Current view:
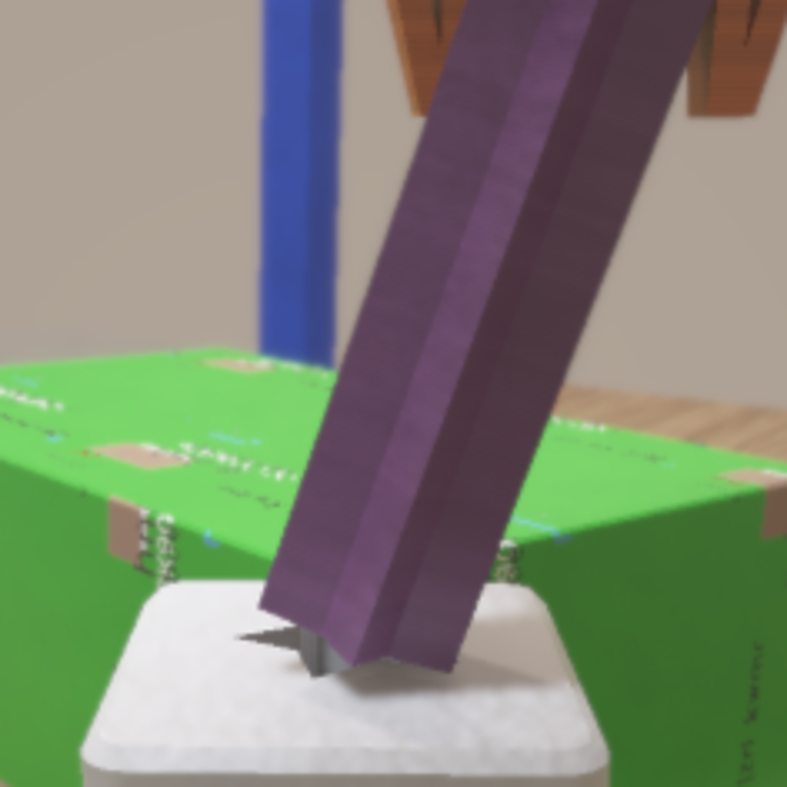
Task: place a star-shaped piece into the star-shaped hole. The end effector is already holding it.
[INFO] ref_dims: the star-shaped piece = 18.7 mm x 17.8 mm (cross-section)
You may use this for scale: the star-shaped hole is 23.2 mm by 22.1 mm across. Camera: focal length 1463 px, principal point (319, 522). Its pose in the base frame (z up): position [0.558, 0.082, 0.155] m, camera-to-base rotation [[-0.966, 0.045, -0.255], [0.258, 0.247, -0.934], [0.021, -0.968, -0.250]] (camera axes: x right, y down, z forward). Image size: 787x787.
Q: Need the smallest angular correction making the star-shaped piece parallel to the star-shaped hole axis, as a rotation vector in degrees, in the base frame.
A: [6, 18, 0]
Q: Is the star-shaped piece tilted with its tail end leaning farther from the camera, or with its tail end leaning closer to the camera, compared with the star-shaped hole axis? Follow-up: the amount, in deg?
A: 0°
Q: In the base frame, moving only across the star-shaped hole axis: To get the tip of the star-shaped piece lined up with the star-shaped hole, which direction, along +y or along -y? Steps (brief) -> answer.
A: Move right ≈ -0.1 mm, along [-0.96, 0.28, 0.02]
Move farther from the camera ≈ 7.0 mm, along [-0.28, -0.96, 0.00]
y: -0.1 × 0.28 + 7.0 × -0.96 = -6.7 mm
=> -y
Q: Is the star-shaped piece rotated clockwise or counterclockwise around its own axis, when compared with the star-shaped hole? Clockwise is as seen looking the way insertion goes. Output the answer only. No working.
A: Counterclockwise
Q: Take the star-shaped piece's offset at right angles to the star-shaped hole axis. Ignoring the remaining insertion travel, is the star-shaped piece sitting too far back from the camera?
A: No.
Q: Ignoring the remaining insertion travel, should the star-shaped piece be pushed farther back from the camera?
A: Yes.
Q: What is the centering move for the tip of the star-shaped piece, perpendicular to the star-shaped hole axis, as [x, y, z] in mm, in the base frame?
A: [-1.9, -6.8, 0.0]
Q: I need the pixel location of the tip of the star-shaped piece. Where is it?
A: (354, 630)
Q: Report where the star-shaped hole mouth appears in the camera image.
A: (353, 638)
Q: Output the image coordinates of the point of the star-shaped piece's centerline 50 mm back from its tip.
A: (549, 99)
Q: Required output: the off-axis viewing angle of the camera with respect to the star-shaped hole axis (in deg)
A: 71°
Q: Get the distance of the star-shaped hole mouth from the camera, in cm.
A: 14.4 cm
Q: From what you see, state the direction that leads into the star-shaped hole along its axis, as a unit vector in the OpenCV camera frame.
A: [0.00, 0.97, 0.25]
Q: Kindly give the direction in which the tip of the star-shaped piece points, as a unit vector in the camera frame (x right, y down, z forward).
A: [-0.32, 0.91, 0.25]
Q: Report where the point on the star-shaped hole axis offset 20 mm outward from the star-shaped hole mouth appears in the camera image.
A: (355, 437)
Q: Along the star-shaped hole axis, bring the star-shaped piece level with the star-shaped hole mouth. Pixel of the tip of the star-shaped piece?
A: (354, 662)
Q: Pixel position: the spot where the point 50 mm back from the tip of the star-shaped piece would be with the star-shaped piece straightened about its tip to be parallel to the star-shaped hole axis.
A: (358, 67)
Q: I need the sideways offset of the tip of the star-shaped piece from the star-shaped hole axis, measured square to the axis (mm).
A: 7.0 mm
